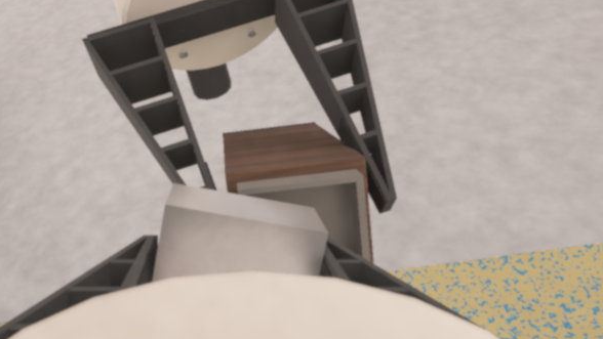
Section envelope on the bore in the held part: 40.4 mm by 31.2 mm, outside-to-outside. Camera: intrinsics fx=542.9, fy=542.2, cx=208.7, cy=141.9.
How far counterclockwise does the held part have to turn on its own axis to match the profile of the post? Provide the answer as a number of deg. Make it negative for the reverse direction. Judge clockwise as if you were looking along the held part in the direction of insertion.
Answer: +17

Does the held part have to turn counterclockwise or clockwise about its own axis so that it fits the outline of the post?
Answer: counterclockwise

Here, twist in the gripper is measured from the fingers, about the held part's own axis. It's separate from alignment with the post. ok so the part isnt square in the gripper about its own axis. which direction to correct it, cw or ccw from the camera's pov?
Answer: ccw

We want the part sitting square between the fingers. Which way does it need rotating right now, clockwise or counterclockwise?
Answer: It needs rotating counterclockwise, by 10°.

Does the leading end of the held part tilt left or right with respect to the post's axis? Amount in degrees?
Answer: 1° right

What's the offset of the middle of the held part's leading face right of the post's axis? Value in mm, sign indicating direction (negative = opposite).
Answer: -23

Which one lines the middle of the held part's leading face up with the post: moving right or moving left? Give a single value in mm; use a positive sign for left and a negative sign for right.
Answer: -23

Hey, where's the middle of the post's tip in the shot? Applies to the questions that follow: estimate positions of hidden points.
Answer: (305, 228)

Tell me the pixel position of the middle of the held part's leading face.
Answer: (233, 247)

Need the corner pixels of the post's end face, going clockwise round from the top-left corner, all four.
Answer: (237, 190), (363, 175), (371, 266), (248, 280)

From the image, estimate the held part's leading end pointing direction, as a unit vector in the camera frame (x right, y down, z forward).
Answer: [0.03, -0.16, 0.99]

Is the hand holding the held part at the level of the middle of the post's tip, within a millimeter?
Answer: no

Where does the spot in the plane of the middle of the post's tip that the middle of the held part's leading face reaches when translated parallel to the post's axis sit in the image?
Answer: (232, 237)

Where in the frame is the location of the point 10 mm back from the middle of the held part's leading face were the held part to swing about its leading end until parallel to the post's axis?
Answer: (234, 259)

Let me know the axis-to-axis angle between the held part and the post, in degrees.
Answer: 1
